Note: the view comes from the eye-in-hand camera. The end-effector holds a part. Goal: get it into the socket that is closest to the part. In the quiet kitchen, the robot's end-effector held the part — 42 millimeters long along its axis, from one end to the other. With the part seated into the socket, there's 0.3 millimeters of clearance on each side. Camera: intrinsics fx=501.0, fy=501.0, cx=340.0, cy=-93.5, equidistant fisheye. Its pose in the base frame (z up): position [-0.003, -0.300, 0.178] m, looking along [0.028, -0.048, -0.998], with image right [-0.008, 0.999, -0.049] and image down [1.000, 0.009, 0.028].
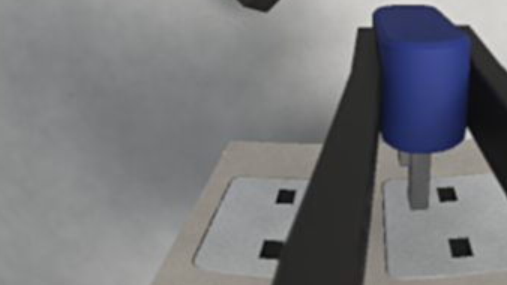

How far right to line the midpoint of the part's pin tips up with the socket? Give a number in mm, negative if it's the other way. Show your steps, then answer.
Leading end at (411, 181), socket at (453, 219)
Gap along the axis ≈ 5.4 mm
Pushed straight in, it lands at (410, 198)
Its miss has a component of 43.6 px left
Scale that way ≈ 4.12 px/mm
Offset = 43.6 / 4.12 = 10.6 mm
So: 10.6

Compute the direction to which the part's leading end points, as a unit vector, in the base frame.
[1.00, 0.02, 0.06]

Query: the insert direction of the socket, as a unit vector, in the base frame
[1.00, 0.04, 0.00]

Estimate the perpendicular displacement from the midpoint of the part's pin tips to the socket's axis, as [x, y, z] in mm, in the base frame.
[-0.3, 9.3, 10.0]

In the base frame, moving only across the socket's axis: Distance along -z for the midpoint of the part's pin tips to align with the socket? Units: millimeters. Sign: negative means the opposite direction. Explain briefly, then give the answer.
Move right ≈ 10.6 mm, along [-0.03, 0.99, 0.14]
Move farther from the camera ≈ -8.6 mm, along [-0.01, 0.14, -0.99]
z: 10.6 × 0.14 + -8.6 × -0.99 = 10.0 mm
So: -10.0

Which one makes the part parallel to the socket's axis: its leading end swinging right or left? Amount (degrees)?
0°

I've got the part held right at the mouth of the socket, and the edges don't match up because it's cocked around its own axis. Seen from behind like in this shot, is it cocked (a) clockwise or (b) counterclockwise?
b

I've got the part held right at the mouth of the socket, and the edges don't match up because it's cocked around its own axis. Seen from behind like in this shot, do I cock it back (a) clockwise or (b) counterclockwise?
a

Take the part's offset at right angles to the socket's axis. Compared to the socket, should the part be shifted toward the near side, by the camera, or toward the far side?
Toward the near side, 8.6 mm.

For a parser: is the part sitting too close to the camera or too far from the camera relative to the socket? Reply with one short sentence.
It is too far from the camera.

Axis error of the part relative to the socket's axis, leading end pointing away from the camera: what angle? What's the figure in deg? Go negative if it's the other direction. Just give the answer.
-3

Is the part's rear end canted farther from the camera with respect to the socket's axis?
yes

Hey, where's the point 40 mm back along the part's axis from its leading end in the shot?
(414, 27)

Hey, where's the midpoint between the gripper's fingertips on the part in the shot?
(412, 55)

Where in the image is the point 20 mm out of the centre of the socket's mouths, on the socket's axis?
(458, 148)

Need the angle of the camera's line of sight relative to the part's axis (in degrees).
60°

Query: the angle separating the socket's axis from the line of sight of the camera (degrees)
53°

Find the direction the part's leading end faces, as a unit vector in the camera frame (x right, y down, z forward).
[0.01, 1.00, -0.03]

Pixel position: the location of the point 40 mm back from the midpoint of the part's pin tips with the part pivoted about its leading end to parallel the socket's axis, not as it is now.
(413, 30)

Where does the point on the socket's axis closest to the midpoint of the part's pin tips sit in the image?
(454, 201)
